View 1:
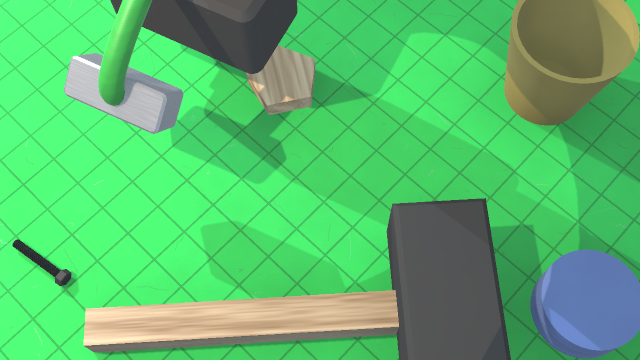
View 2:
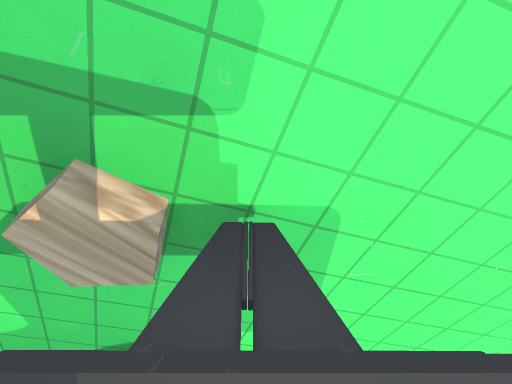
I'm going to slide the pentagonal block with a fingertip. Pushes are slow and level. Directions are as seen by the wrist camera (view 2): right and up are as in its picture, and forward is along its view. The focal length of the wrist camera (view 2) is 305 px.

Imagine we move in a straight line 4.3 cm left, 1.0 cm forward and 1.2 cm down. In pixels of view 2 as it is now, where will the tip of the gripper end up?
(133, 255)

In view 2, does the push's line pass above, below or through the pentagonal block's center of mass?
Below it

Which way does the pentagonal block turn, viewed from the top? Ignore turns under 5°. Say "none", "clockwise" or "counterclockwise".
clockwise

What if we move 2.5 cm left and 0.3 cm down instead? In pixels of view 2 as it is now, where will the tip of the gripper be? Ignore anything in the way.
(173, 236)
